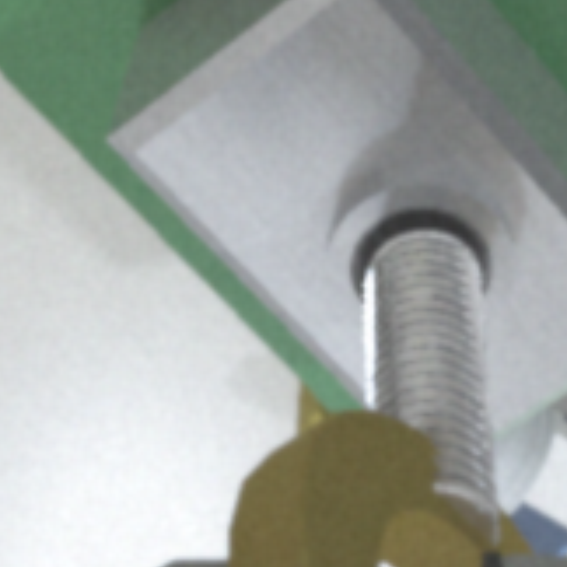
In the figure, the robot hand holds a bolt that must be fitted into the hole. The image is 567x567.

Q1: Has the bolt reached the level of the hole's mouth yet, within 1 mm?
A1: Yes
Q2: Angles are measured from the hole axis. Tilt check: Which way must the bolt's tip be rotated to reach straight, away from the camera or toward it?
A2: The tip must be rotated 7° away from the camera.
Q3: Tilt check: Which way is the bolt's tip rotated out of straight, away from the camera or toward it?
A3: The tip is rotated 7° toward the camera.
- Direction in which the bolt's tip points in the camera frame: [-0.02, -0.52, 0.85]
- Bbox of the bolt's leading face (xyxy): [368, 229, 479, 318]
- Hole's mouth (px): [421, 269]
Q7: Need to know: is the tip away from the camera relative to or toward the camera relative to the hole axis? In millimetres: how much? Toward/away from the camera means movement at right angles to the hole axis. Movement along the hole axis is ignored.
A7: 0.2 mm away
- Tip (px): [424, 274]
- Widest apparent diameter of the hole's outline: 127 px
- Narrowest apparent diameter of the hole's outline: 110 px
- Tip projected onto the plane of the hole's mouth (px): [424, 270]
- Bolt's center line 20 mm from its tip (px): [429, 429]
